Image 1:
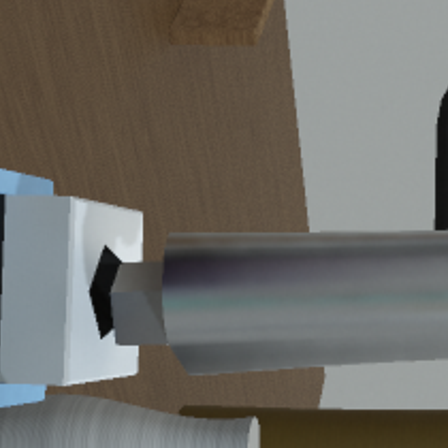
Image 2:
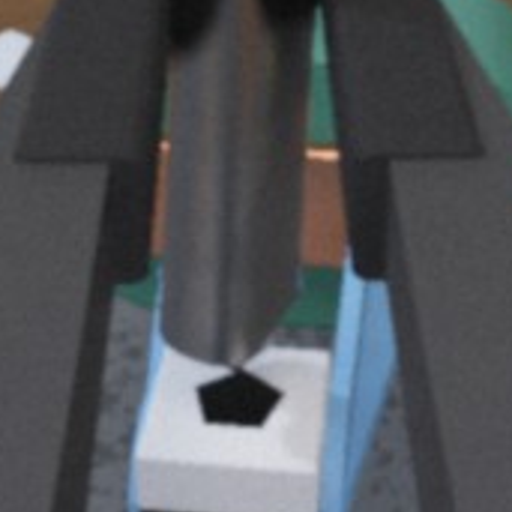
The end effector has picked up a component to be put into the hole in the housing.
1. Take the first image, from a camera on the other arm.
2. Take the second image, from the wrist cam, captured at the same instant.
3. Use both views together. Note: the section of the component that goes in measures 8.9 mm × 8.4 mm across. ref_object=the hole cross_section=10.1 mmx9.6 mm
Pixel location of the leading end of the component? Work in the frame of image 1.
(120, 308)
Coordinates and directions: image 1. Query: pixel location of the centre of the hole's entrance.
(108, 292)
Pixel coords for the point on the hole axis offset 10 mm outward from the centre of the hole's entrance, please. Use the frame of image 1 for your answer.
(200, 294)
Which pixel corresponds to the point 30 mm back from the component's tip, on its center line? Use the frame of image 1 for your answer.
(417, 297)
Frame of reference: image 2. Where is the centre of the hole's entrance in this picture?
(238, 399)
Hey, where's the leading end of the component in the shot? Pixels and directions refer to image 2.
(229, 341)
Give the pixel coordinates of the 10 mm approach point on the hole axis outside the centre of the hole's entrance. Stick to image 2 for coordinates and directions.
(237, 324)
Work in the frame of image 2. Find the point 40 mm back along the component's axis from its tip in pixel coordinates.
(244, 42)
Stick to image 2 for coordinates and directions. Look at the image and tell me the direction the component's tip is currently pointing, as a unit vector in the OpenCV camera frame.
[-0.04, 0.83, 0.56]
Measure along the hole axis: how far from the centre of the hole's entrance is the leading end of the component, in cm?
0.35 cm
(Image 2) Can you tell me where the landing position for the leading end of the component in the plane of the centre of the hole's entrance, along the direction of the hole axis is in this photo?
(229, 367)
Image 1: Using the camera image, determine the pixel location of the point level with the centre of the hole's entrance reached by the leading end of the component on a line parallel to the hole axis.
(88, 307)
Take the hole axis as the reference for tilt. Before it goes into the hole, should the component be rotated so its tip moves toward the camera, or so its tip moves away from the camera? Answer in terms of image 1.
It should be rotated so its tip moves away from the camera.
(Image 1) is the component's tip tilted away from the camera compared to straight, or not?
no
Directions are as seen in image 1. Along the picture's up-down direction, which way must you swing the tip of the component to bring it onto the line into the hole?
Upward
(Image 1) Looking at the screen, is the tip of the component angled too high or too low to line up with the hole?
Too low
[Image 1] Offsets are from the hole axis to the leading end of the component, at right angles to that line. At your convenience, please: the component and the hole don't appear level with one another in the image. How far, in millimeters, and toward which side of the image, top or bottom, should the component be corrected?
Toward the top, 1.7 mm
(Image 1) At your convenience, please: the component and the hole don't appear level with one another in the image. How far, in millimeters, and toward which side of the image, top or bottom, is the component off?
Toward the bottom, 1.7 mm
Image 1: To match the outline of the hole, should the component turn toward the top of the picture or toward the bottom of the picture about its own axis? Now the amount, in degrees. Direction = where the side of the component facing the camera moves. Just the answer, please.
down, 19.5°
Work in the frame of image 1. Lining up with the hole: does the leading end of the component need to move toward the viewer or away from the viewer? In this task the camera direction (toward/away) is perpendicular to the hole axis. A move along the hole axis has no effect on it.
away
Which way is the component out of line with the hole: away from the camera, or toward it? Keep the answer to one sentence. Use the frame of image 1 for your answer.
It is out of line toward the camera.
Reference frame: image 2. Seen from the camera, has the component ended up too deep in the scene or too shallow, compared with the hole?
Too deep
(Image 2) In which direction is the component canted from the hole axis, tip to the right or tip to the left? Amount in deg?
left, 2.7°
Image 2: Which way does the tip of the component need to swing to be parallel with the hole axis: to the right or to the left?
right
